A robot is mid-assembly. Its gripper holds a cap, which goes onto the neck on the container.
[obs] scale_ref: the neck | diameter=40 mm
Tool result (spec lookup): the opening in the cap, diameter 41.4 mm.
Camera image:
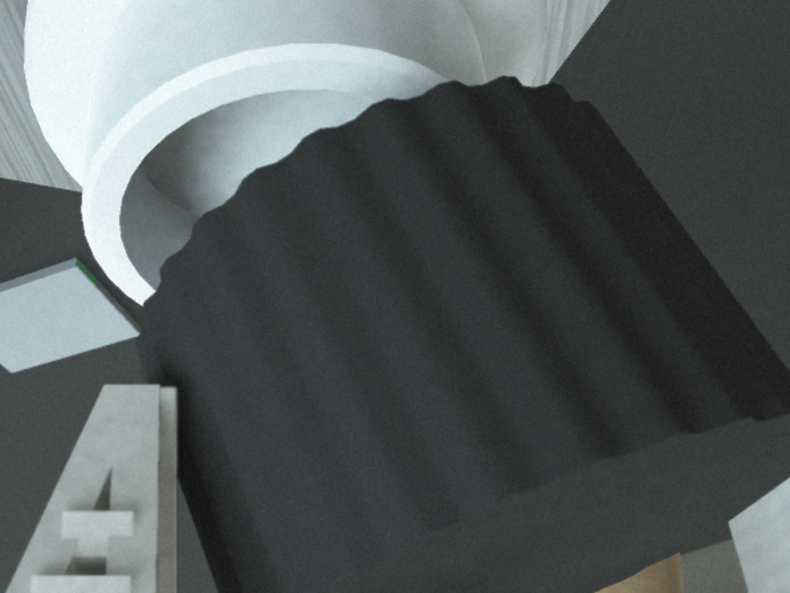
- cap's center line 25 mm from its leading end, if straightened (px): (401, 538)
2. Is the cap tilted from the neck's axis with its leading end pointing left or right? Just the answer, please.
left
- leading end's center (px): (371, 287)
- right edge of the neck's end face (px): (495, 199)
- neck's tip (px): (288, 228)
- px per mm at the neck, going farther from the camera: 7.0
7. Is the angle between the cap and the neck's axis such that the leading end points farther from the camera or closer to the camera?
closer
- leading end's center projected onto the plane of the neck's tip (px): (364, 228)
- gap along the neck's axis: 7 mm
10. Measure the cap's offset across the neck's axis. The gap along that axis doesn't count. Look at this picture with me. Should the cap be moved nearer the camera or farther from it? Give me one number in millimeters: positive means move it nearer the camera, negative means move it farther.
+1 mm
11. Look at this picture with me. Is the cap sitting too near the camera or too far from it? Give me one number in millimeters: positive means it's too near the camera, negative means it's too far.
-1 mm
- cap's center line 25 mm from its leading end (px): (493, 524)
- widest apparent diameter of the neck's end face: 407 px
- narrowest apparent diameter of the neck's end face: 278 px
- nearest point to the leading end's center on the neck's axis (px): (293, 287)
